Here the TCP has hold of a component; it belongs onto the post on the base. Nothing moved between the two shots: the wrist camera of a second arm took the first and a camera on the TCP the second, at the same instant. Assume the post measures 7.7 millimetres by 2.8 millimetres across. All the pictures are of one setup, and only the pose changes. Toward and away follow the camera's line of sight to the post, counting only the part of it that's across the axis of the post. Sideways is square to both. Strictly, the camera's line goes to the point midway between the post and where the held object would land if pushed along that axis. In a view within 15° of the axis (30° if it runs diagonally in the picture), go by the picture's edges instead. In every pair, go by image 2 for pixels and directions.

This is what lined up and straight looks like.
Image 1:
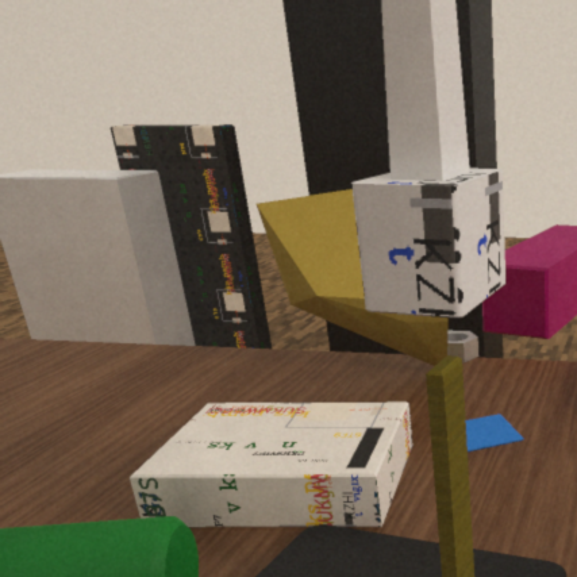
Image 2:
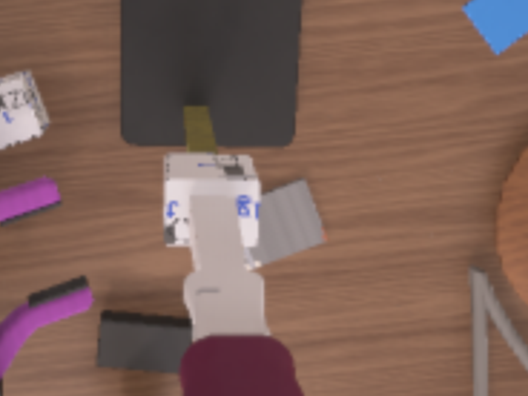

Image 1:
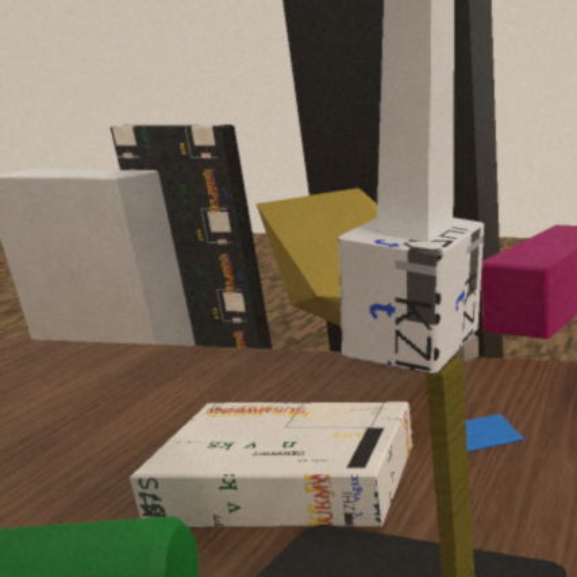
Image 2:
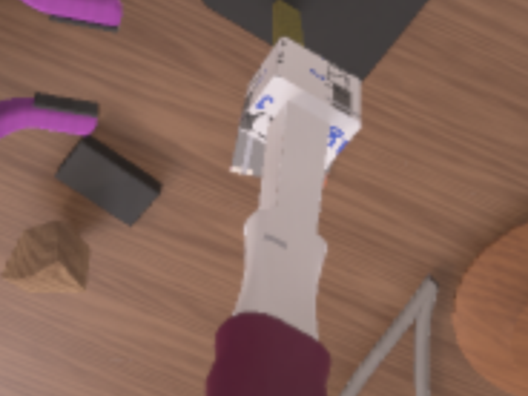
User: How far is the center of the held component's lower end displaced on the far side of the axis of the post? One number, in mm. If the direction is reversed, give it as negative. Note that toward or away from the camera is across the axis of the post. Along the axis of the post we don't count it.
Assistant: -3.9
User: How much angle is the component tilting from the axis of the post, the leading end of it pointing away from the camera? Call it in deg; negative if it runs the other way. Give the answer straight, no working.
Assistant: -4
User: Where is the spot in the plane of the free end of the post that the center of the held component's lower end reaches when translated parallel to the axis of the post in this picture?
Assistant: (302, 76)

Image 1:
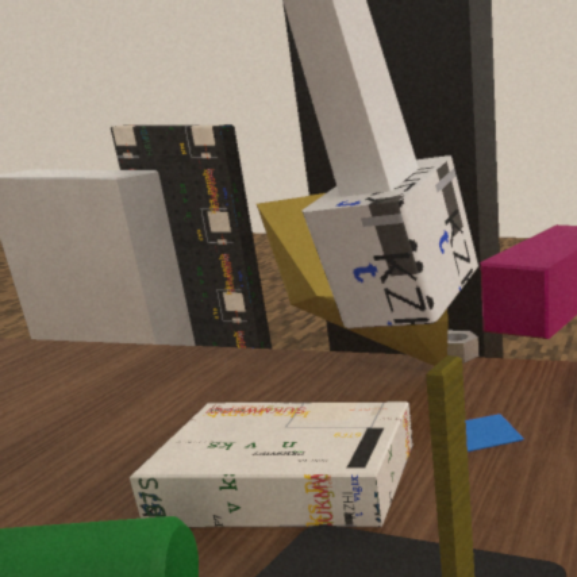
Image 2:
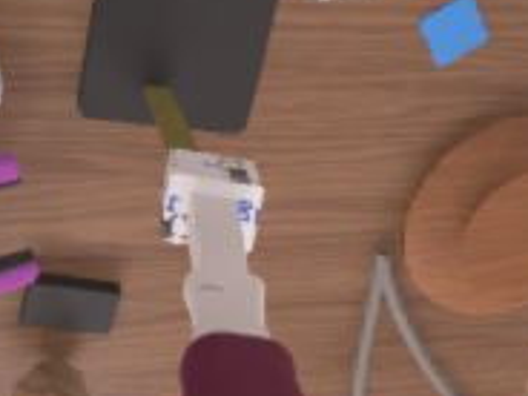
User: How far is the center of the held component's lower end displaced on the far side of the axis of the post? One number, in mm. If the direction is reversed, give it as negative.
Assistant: -3.4
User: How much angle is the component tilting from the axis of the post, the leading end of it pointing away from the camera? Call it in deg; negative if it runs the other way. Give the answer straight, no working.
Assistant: +12
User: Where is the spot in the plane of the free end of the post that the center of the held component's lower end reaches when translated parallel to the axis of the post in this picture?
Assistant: (197, 163)

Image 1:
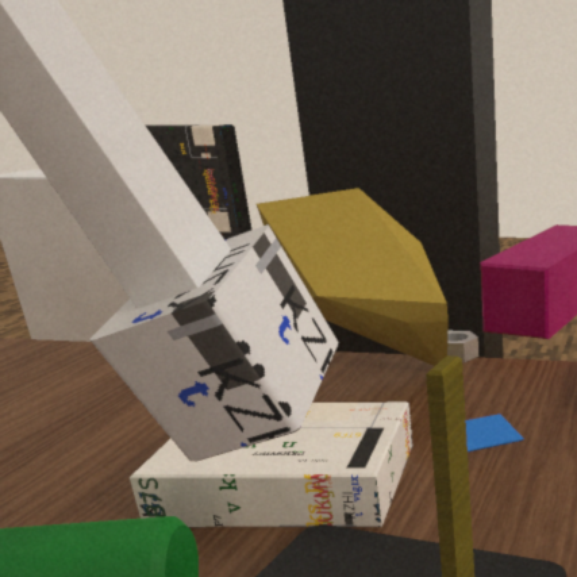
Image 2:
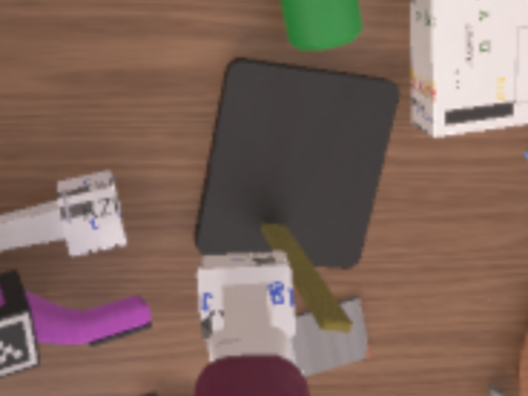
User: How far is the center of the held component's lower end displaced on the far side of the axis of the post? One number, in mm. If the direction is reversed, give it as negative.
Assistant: -26.0
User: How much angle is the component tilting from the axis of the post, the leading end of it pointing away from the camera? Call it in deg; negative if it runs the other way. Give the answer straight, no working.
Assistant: +22
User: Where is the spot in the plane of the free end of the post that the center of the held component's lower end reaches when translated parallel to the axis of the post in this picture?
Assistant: (240, 276)
